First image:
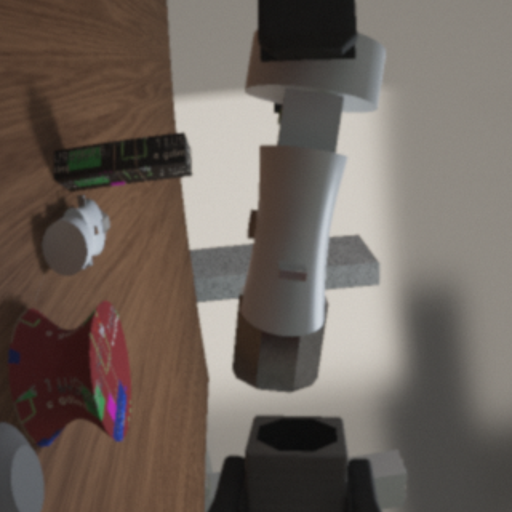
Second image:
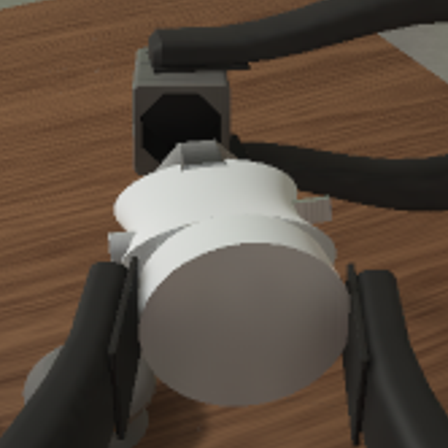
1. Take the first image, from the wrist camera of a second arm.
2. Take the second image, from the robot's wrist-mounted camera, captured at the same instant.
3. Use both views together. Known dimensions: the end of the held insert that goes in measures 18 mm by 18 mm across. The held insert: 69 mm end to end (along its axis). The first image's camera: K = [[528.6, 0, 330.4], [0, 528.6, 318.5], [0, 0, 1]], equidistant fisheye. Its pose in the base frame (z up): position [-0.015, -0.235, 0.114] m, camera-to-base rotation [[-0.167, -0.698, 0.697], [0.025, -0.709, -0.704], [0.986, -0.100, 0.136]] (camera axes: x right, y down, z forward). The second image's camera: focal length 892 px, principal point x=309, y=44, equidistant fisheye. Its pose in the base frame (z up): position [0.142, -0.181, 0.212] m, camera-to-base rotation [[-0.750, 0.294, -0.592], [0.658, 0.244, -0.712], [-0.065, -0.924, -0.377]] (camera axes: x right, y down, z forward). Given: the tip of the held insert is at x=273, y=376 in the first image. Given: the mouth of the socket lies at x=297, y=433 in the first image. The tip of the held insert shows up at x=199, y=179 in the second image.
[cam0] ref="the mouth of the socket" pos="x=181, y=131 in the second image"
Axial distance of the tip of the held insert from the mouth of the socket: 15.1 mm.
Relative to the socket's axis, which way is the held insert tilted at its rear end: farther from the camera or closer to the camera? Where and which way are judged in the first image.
closer
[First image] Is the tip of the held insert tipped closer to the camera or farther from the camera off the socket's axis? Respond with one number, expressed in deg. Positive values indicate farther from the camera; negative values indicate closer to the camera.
4
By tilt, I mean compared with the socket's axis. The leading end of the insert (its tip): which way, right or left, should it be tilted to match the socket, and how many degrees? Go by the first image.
Right, 6°
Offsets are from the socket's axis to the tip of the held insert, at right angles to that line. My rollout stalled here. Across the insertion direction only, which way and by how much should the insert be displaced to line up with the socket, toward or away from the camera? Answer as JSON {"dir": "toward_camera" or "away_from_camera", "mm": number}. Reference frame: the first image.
{"dir": "away_from_camera", "mm": 3.3}
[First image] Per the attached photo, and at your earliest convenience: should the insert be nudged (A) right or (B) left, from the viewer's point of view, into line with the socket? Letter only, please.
A
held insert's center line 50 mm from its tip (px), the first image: x=305, y=138
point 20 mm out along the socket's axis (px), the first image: x=298, y=350
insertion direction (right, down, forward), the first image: [-0.03, 0.98, 0.21]
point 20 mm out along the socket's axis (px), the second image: x=183, y=166
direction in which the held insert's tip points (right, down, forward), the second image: [-0.21, -0.16, 0.96]
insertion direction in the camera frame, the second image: [-0.15, -0.27, 0.95]
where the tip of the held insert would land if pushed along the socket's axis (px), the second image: x=197, y=152
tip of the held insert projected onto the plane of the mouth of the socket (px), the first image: x=274, y=439
